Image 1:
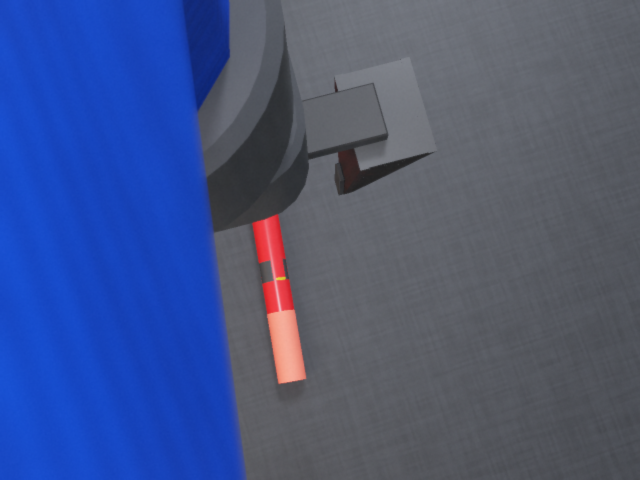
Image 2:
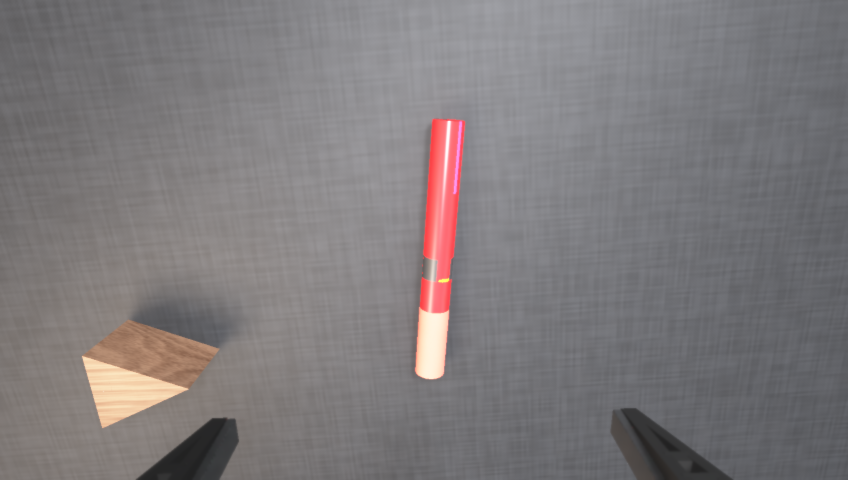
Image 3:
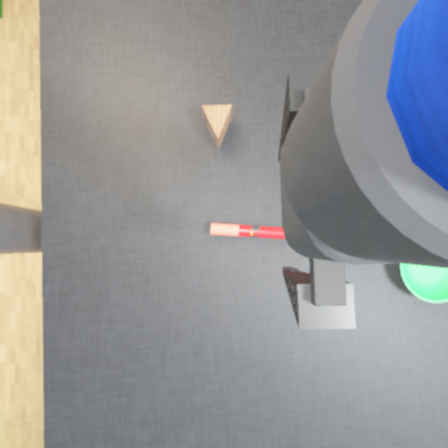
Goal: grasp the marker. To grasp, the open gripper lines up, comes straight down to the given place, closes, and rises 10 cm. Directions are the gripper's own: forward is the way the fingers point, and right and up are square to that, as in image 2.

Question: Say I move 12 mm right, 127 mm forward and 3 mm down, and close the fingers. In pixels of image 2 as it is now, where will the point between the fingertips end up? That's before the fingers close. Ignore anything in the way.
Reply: [444, 263]

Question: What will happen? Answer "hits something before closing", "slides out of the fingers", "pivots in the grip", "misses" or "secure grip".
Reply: misses
